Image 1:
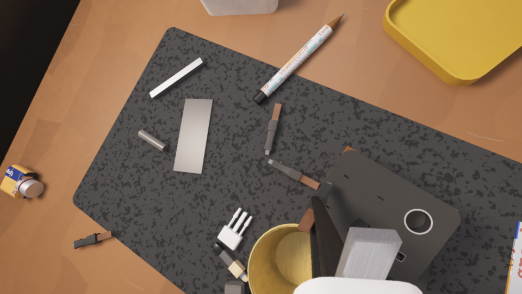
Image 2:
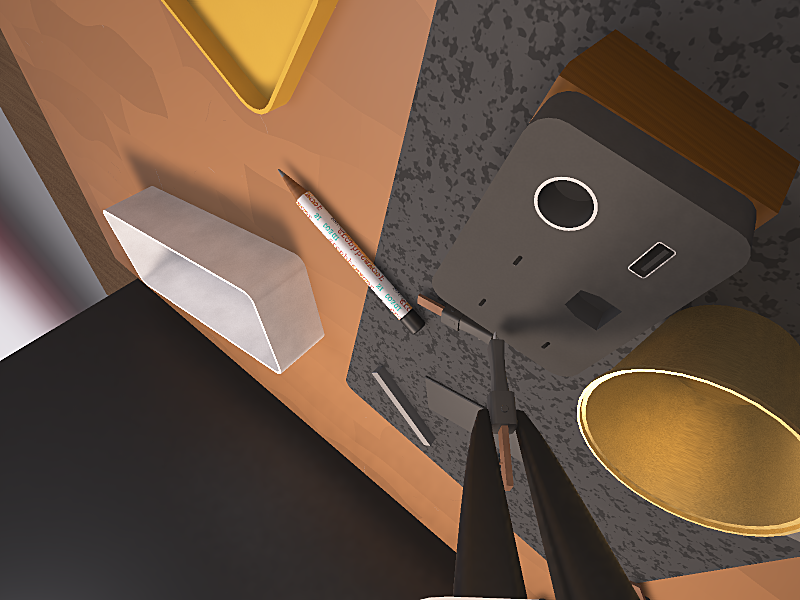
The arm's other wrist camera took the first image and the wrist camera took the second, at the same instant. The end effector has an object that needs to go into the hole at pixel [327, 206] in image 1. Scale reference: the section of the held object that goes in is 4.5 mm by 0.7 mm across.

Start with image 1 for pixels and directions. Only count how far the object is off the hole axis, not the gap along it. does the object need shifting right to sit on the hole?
no
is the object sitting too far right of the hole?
yes
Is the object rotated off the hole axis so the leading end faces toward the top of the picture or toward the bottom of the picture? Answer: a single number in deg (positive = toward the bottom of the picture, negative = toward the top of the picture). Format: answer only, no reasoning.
-25
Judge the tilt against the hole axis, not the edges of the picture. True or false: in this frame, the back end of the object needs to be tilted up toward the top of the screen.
True
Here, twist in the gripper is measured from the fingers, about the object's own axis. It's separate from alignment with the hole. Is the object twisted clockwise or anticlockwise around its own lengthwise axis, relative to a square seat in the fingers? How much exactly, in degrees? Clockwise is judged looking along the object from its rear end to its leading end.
Hard to tell from this view: probably between 10° clockwise and 20° anticlockwise. A closer look or another angle would help.
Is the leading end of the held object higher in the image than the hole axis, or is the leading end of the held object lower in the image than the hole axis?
higher
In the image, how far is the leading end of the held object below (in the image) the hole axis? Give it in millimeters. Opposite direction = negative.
-19
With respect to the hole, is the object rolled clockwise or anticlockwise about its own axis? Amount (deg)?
Unclear from this view: probably between 5° anticlockwise and 35° anticlockwise. I'd look again from closer, or from another side.
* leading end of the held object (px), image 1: x=329, y=183
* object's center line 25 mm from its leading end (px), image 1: x=319, y=201
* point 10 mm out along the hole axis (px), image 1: x=325, y=208
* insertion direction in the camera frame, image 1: [0.32, 0.05, 0.94]
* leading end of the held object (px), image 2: x=494, y=334
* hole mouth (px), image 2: x=545, y=345
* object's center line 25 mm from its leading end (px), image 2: x=500, y=395
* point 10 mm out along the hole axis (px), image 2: x=536, y=365
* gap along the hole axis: 3 mm
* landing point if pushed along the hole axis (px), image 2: x=497, y=329
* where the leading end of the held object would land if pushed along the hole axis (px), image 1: x=329, y=182
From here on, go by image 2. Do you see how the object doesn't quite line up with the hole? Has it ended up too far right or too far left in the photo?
It's ended up too far left.
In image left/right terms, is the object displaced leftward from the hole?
Yes
